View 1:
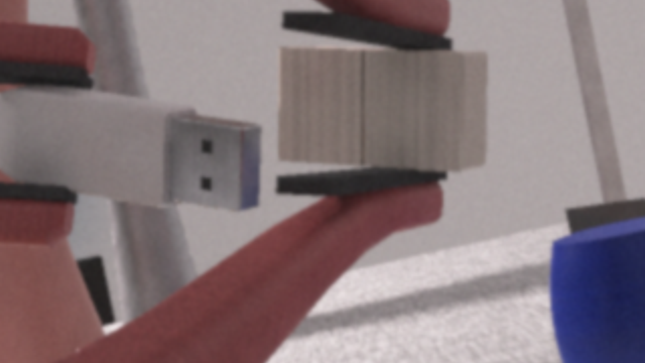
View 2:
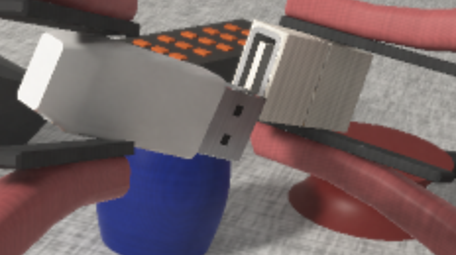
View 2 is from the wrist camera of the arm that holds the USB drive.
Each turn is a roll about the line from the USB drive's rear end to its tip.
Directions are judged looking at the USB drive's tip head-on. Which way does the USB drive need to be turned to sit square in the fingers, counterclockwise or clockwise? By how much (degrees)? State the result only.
clockwise, 20.1 degrees
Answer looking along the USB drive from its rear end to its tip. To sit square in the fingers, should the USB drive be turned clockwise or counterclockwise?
counterclockwise
